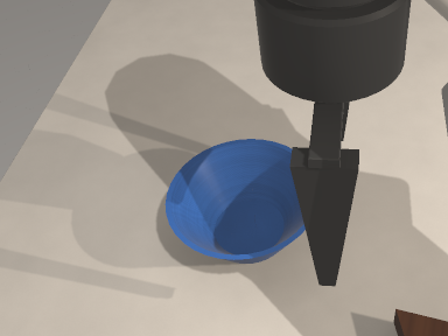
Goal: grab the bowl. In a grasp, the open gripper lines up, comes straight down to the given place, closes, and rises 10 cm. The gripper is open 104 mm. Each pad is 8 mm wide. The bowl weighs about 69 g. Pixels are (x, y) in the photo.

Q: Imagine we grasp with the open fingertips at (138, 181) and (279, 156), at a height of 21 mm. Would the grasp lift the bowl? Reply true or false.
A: false
